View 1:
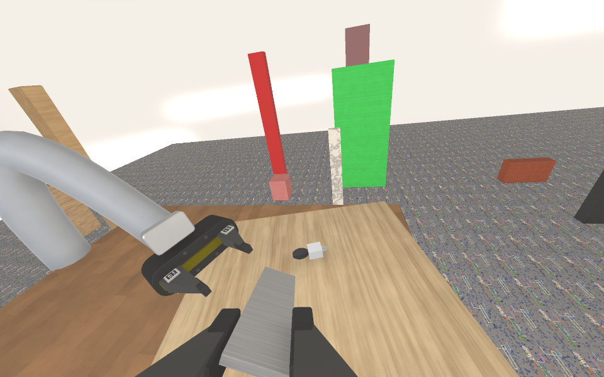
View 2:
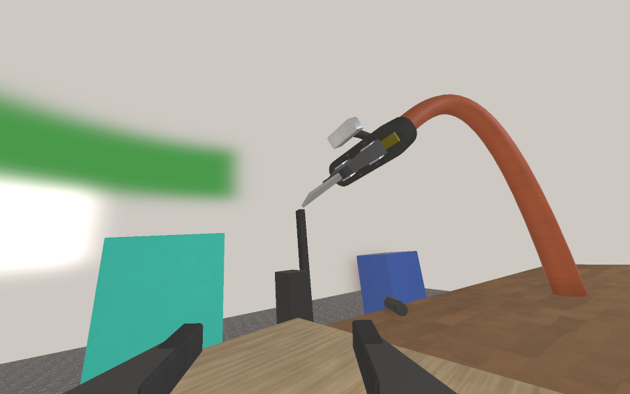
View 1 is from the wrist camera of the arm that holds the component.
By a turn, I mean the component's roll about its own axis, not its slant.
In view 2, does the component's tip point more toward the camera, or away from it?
Toward
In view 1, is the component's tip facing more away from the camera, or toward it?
Away
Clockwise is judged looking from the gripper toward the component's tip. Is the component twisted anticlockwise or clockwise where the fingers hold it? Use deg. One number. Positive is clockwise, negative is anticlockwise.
+18
